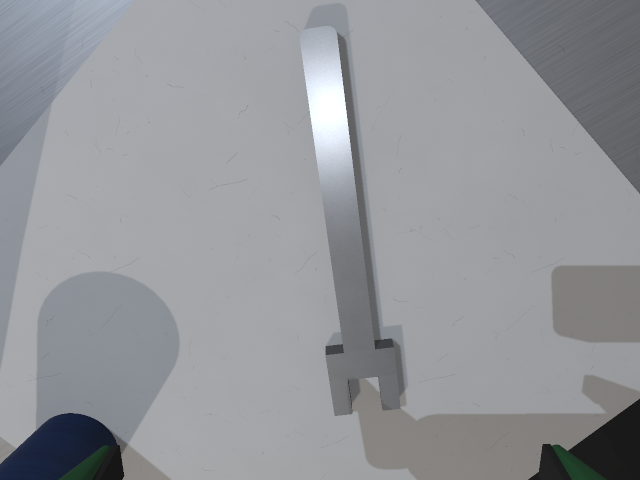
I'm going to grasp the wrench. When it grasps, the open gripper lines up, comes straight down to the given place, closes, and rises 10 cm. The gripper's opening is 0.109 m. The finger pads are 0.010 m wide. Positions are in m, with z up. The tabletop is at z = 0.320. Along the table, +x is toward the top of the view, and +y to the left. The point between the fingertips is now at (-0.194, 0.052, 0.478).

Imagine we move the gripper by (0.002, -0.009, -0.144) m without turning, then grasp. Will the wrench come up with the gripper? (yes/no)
no
